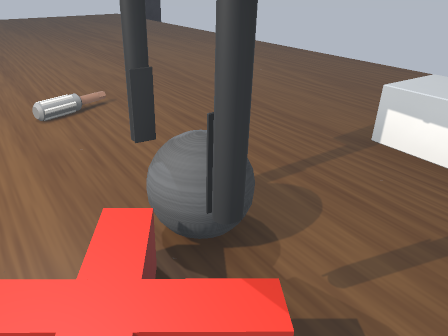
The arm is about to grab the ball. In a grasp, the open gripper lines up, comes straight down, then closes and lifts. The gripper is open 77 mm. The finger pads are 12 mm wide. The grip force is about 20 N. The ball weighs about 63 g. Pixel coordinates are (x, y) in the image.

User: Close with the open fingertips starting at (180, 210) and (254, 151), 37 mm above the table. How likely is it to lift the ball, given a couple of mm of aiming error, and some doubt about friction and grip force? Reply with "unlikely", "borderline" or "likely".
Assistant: borderline
